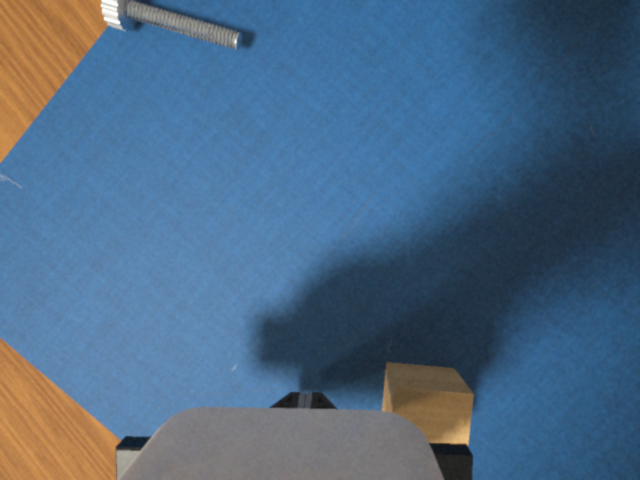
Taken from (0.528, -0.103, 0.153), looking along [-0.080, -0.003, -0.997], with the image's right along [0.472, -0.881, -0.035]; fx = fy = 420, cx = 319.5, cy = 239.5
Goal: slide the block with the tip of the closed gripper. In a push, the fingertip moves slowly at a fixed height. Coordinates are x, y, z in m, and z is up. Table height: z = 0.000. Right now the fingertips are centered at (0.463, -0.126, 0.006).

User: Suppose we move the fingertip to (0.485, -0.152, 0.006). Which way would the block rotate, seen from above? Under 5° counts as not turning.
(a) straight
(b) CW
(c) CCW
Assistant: b
